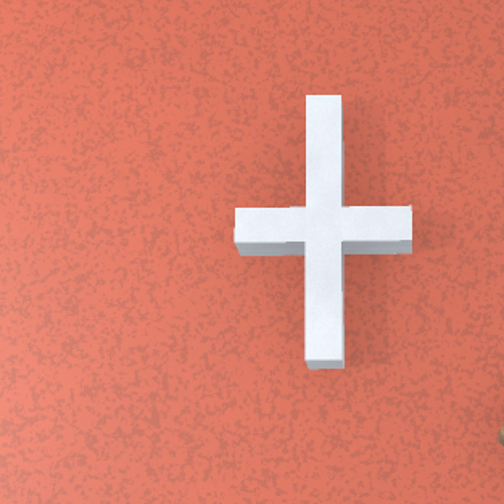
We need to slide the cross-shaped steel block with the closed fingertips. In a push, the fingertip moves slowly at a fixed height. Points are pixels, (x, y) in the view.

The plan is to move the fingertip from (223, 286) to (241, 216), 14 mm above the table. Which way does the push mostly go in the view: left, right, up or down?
up

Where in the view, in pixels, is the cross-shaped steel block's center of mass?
(325, 231)

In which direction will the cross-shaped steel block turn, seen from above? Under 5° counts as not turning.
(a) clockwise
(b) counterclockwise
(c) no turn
a
